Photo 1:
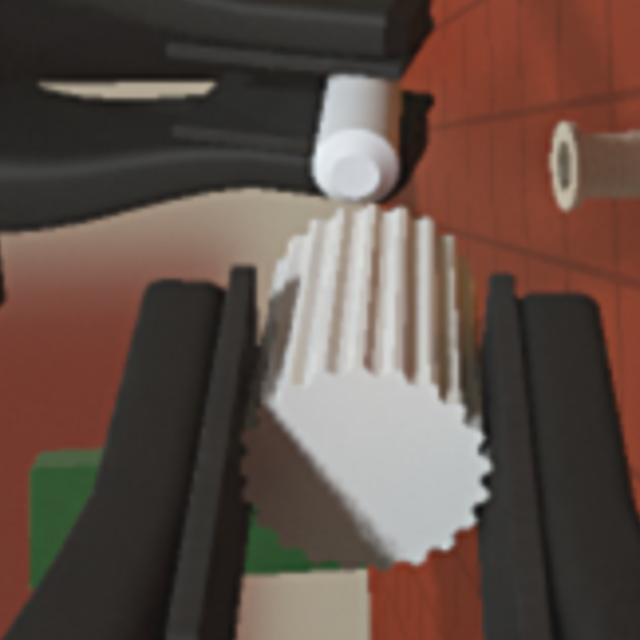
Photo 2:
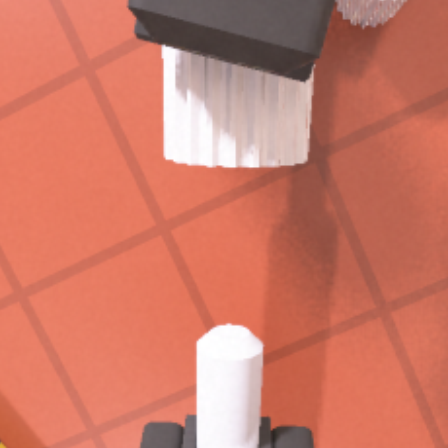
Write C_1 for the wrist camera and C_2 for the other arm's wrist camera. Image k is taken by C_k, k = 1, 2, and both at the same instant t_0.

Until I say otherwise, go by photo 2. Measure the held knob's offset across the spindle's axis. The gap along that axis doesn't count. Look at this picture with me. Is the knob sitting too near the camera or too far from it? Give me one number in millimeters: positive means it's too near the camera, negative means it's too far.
-2.6 mm
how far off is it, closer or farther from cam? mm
farther, 2.6 mm
